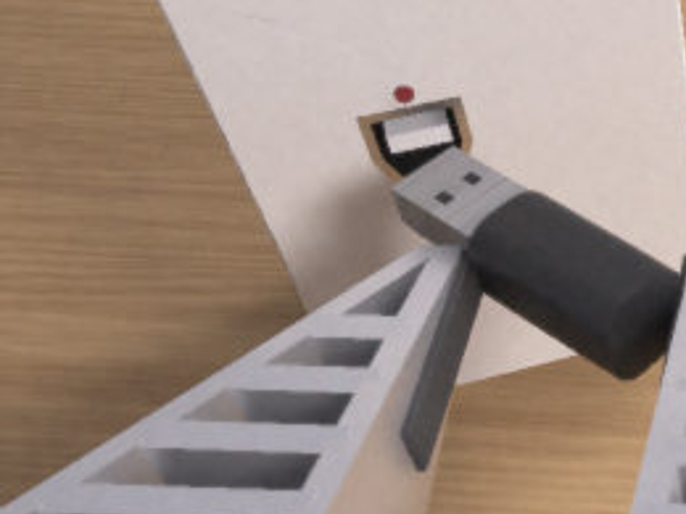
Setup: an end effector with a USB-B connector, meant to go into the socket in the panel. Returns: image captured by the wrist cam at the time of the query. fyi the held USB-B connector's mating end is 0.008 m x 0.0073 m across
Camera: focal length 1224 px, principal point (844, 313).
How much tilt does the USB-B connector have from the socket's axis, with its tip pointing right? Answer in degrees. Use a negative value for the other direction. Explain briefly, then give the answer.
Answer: Tip at (429, 193)
30 mm back along its center line: (644, 323)
If it were straight, that would be at (472, 413)
The difference has a component of 186.9 px right
At about 11.5 px/mm, that's 186.9 / 11.5 = 16.3 mm
Its rear end leans asin(16.3 / 30) = 33° that way, so its tip points left
Final answer: -33

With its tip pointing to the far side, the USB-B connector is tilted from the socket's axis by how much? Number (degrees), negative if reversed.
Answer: 4

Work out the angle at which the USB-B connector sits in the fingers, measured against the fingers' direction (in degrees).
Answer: 55°

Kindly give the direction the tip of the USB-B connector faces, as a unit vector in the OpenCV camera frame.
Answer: [-0.80, -0.44, 0.41]

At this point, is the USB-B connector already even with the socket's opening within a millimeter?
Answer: no

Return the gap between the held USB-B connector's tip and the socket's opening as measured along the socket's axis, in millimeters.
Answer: 8.3 mm

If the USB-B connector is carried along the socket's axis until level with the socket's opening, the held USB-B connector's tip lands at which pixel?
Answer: (420, 143)
